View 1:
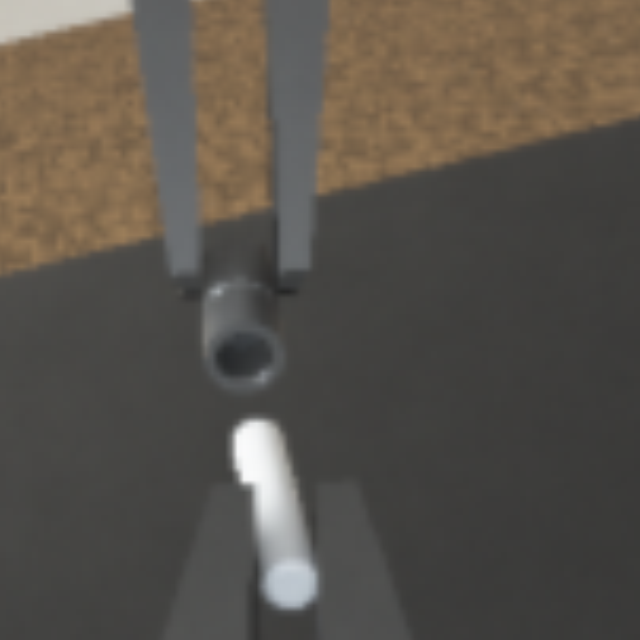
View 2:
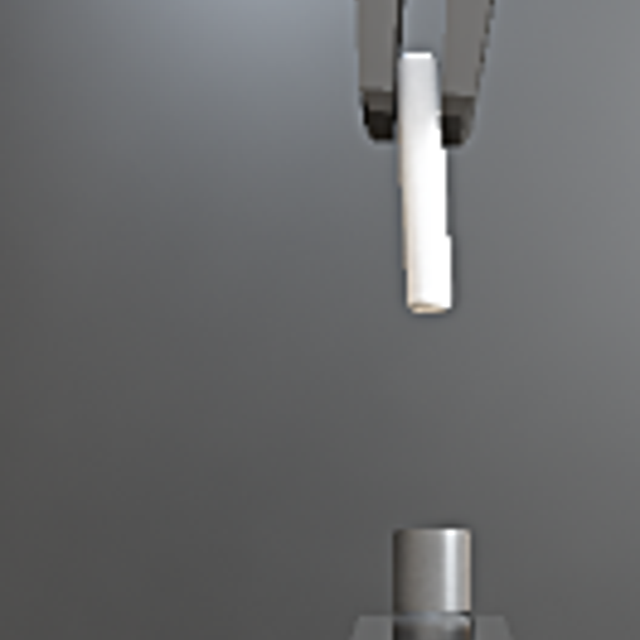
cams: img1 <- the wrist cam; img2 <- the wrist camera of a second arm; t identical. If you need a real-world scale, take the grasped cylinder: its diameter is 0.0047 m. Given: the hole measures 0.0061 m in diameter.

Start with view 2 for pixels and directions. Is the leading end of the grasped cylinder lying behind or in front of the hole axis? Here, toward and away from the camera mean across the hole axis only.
in front
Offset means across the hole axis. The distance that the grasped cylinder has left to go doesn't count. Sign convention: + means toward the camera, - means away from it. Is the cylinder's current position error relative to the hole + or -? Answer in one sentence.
The error is +.
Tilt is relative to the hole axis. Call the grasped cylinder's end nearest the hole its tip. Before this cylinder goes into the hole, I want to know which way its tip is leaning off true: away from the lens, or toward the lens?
Away from the lens
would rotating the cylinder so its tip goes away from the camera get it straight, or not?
no
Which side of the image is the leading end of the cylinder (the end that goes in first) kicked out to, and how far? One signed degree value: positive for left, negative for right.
-3°
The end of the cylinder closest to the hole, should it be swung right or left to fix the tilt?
It should be swung left.
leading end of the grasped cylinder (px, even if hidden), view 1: [257, 439]
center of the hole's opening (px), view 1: [244, 357]
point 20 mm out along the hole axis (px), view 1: [253, 454]
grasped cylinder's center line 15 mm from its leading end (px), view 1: [275, 516]
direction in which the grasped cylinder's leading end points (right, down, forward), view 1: [-0.12, -0.47, 0.87]
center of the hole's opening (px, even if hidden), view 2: [431, 532]
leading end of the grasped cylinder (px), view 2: [429, 309]
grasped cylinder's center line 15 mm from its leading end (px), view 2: [421, 171]
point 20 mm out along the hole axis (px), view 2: [431, 357]
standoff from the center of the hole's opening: 24.2 mm
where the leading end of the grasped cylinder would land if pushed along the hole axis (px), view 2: [429, 528]
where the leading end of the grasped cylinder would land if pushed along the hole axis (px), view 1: [245, 322]
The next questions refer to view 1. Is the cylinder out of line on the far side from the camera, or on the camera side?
On the camera side, 4.4 mm.
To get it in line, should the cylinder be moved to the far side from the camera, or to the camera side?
To the far side from the camera, 4.4 mm.
